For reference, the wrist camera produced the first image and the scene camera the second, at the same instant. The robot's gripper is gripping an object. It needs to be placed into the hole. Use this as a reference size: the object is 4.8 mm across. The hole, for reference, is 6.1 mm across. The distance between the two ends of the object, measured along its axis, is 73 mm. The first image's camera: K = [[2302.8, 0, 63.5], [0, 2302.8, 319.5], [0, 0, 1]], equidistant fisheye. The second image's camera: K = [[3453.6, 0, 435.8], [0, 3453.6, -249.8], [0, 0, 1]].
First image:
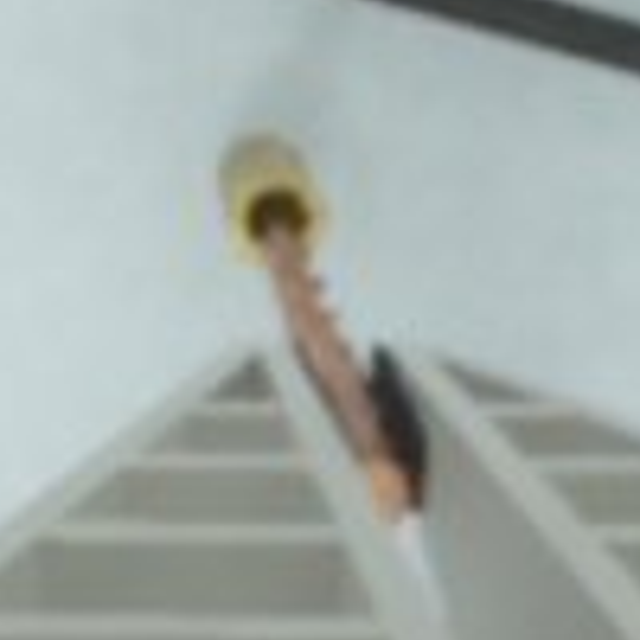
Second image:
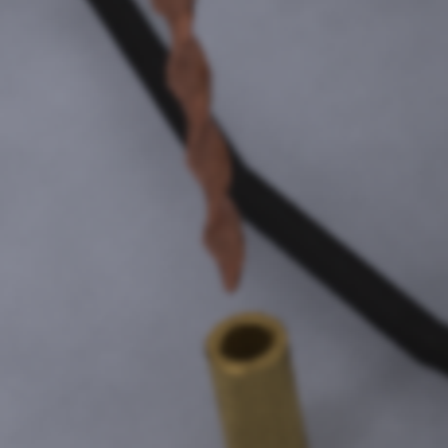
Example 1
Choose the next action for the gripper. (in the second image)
It's lined up and straight, so slide it straight in.

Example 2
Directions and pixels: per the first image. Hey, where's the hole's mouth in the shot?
(276, 220)

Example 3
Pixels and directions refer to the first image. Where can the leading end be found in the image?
(284, 246)

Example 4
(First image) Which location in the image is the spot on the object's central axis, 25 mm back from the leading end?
(308, 312)

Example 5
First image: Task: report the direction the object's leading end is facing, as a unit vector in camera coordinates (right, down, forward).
[0.02, -0.25, 0.97]

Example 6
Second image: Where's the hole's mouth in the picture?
(245, 339)

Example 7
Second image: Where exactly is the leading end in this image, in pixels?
(231, 278)

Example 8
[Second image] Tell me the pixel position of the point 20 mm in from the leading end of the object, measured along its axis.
(203, 146)

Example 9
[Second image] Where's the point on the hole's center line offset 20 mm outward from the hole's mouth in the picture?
(219, 211)

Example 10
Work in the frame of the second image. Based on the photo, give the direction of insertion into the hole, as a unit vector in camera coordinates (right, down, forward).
[0.11, 0.80, 0.59]

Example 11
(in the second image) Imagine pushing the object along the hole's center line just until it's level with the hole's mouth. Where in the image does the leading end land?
(243, 342)

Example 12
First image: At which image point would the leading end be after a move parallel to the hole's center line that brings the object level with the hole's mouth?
(276, 224)

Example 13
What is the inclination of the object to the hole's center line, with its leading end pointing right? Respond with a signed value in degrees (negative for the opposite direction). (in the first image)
0
